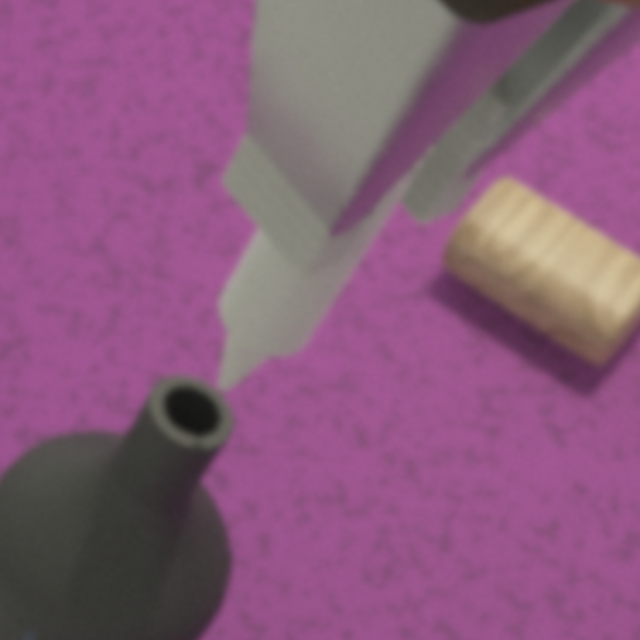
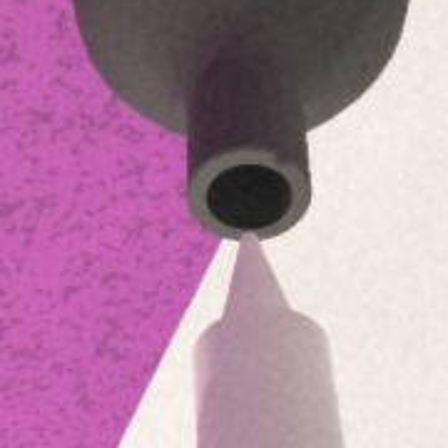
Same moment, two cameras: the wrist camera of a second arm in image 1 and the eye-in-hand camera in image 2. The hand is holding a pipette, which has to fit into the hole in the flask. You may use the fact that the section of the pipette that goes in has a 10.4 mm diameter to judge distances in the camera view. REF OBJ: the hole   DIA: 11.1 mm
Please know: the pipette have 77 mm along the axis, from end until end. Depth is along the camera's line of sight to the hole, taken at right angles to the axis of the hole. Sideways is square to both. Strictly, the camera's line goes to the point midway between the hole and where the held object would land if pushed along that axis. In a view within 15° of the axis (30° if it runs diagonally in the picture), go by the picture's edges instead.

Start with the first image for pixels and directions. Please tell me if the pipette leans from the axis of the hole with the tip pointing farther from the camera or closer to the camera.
Farther
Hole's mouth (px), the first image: [192, 411]
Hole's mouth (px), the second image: [249, 197]
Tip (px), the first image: [224, 385]
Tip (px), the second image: [248, 238]
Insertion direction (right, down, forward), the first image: [-0.32, 0.51, 0.80]
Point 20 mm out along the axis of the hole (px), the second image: [253, 310]
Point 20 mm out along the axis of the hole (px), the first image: [235, 340]
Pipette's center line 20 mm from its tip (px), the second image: [261, 360]

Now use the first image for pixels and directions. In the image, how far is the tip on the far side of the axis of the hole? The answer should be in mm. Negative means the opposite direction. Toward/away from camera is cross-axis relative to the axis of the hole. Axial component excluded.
-1

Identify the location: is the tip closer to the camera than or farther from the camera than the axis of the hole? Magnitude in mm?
1 mm closer
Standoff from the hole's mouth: 10 mm
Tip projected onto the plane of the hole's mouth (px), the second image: [246, 183]
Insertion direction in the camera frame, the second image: [0.00, -0.76, 0.65]
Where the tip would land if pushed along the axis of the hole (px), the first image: [201, 420]
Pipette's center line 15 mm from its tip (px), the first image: [256, 332]
